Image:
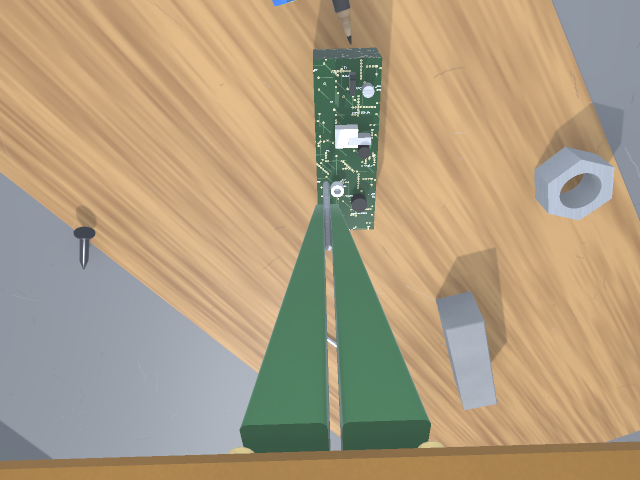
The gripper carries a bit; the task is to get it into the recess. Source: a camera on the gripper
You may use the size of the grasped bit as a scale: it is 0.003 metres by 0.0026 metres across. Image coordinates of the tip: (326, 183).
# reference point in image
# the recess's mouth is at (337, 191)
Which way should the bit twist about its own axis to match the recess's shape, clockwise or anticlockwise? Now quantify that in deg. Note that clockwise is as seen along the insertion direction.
Can't tell exactly from this view: somewhere between 6° clockwise and 37° anticlockwise. A closer look or another angle would help.
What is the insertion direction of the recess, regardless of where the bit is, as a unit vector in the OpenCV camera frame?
[-0.01, -0.55, 0.84]
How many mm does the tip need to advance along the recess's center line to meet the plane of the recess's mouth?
0.1 mm
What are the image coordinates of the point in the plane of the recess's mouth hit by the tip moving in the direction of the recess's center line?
(326, 183)
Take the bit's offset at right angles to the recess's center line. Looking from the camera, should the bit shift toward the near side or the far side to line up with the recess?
Far side
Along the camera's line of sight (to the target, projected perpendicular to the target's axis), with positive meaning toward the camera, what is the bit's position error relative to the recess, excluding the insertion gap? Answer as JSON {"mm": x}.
{"mm": 4.7}
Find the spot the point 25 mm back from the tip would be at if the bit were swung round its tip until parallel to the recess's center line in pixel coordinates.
(327, 210)
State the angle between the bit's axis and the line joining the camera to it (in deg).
27°
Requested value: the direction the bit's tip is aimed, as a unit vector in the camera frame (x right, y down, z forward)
[-0.01, -0.55, 0.84]
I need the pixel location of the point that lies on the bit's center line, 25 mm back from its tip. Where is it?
(327, 210)
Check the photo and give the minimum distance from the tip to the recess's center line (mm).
7.1 mm
